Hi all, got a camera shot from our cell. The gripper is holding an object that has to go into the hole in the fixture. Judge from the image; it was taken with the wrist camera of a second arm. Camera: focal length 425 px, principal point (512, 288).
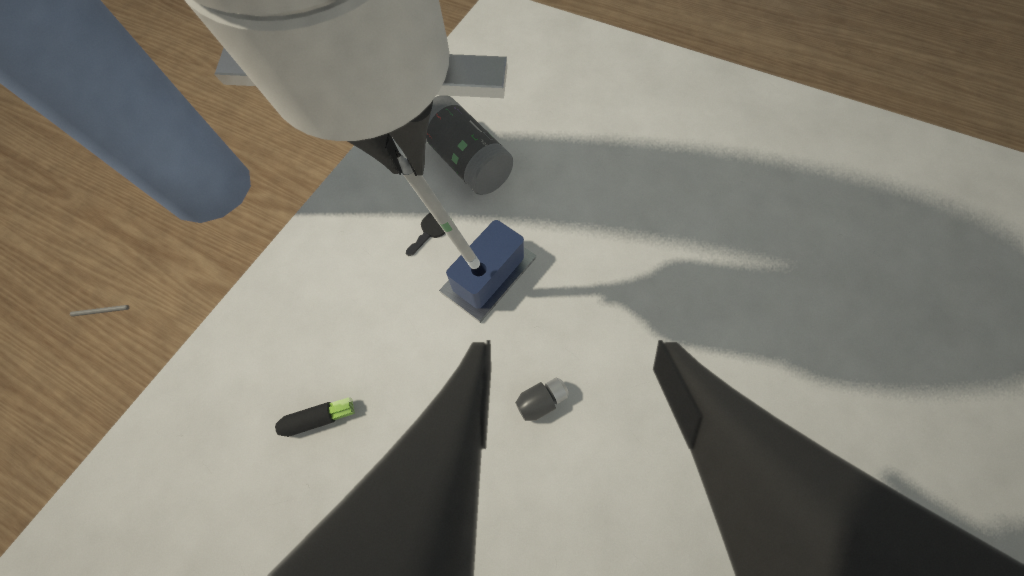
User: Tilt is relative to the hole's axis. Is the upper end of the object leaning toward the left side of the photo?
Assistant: Yes
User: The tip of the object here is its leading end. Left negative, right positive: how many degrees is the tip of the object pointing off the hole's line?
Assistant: 12°
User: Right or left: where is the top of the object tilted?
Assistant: left
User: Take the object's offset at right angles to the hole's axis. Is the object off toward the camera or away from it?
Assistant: toward
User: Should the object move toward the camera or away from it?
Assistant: away
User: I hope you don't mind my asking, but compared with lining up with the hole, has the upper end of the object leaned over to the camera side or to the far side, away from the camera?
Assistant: Far side
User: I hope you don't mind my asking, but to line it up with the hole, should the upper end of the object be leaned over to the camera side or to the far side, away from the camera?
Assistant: Camera side
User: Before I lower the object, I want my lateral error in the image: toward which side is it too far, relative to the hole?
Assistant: The left.
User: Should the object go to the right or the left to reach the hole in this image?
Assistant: The right
